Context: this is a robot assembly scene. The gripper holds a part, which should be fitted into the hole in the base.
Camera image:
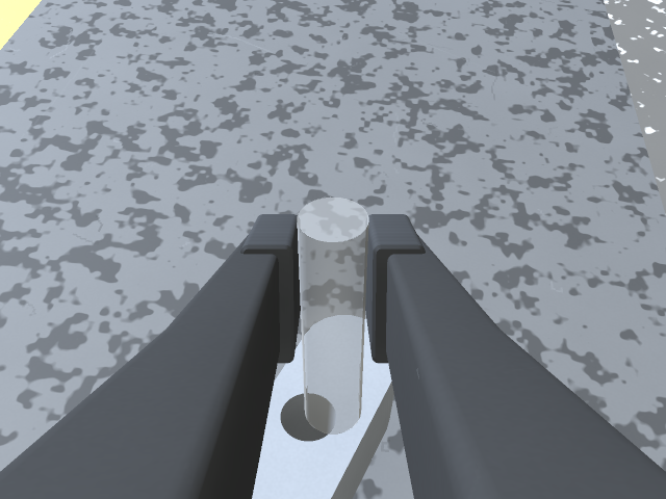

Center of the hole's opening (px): [308, 416]
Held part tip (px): [333, 412]
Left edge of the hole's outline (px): [280, 414]
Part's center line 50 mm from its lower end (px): [333, 229]
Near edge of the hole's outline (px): [306, 441]
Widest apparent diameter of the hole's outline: 56 px
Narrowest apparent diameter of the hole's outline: 48 px
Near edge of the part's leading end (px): [331, 434]
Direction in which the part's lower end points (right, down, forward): [0.00, 0.75, 0.66]
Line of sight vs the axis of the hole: 32.5 degrees
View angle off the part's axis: 36.7 degrees
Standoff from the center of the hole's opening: 9.0 mm
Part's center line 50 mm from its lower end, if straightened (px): [347, 243]
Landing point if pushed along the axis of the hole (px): [331, 435]
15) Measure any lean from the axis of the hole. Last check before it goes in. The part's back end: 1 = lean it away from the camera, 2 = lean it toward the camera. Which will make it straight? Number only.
2
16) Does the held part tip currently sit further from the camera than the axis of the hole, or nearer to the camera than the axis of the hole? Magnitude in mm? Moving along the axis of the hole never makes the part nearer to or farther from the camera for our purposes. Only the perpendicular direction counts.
Nearer, 4.5 mm
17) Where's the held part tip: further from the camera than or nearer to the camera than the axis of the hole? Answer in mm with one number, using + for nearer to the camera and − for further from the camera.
4.5
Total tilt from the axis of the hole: 4.7 degrees
